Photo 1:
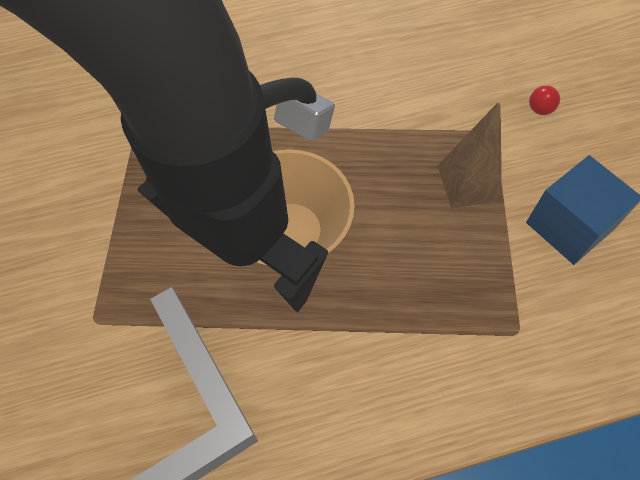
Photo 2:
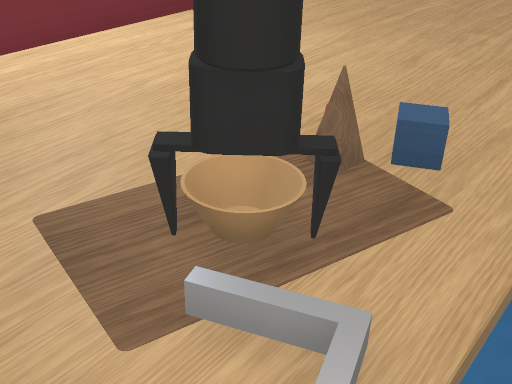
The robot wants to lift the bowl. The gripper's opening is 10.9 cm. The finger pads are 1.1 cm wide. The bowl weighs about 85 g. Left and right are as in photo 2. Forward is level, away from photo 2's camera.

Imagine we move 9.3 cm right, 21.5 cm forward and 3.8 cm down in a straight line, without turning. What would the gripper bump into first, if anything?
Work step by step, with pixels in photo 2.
Path of the gripper's tip: (243, 233) to (327, 159)
Height above the table: 2.8 cm to -1.0 cm
After 2.1 cm, a finger hits the bowl at (188, 195).
Answer: The bowl
